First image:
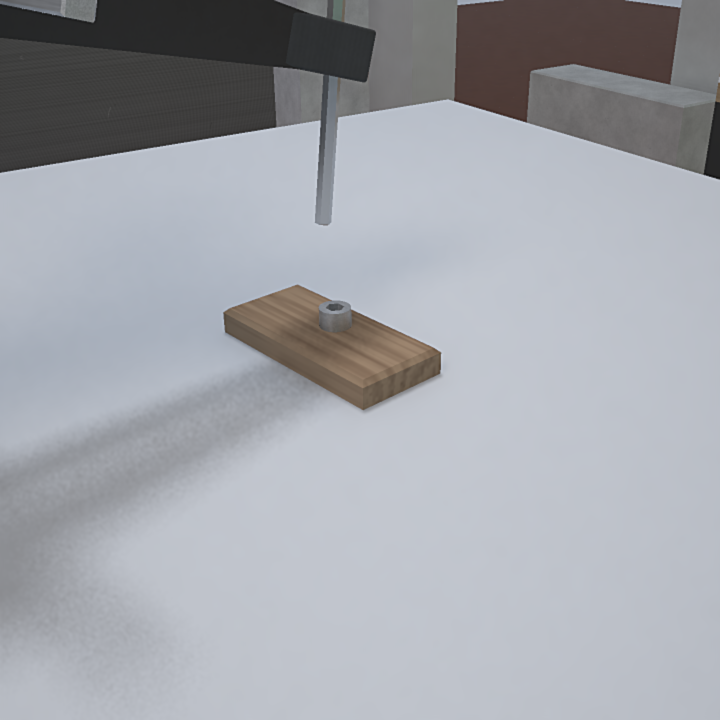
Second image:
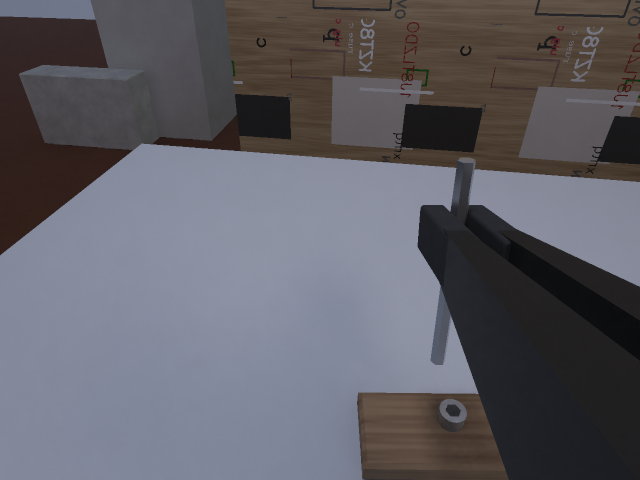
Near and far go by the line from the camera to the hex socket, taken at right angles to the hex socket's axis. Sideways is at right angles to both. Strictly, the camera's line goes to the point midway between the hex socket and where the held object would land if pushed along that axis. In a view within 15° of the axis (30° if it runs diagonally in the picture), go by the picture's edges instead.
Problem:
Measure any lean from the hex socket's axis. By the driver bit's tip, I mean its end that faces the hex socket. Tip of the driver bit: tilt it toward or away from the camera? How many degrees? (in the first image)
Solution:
Away, 6°
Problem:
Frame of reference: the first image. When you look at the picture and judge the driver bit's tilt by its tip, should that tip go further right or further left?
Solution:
The tip should go further right.
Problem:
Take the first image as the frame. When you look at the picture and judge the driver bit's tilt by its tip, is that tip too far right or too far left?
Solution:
The tip is too far left.
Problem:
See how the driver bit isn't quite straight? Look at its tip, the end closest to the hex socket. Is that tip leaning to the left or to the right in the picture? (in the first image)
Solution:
Left
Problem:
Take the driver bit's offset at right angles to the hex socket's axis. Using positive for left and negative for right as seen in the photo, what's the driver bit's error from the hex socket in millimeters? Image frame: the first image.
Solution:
+3 mm
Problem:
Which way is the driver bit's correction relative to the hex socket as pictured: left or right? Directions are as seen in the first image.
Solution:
Right
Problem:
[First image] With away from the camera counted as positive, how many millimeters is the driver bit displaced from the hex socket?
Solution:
9 mm
